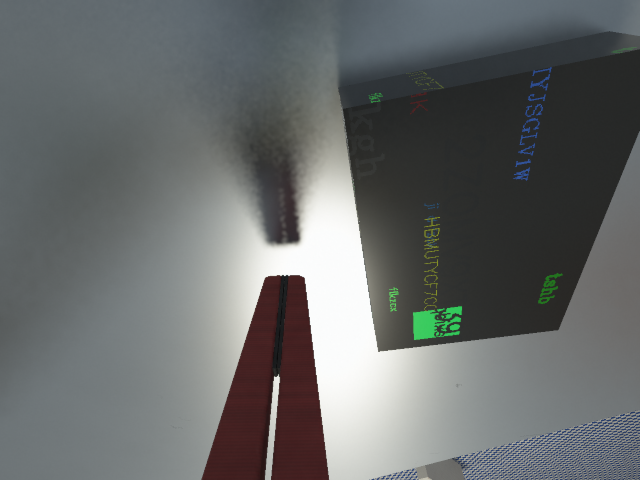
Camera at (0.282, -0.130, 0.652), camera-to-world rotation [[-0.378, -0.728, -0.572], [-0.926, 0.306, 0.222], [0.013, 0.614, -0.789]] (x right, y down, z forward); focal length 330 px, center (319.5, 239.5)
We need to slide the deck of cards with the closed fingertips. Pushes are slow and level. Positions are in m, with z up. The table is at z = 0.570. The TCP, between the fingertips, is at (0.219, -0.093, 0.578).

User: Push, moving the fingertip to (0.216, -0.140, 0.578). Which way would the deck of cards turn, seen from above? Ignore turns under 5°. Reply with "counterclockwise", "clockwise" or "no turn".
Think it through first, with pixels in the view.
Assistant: The push goes from (285, 279) to (437, 238).
In the view, it goes mostly right.
The center of mass is at (466, 229).
The push's line passes through the center of mass.
Pushing right, through the center of mass, slides it with almost no turn.
Answer: no turn
